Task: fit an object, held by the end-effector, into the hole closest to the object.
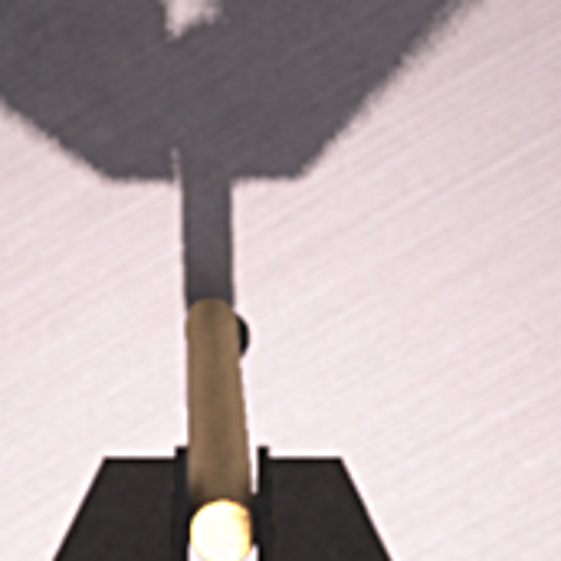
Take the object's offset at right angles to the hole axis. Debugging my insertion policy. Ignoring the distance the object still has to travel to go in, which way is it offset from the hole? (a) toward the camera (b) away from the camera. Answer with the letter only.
a
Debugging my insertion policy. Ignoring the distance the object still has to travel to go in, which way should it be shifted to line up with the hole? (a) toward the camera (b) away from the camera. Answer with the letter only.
b
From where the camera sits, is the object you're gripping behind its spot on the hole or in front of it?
In front
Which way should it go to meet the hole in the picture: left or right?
Right
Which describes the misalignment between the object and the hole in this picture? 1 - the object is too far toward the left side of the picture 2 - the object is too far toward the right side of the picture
1
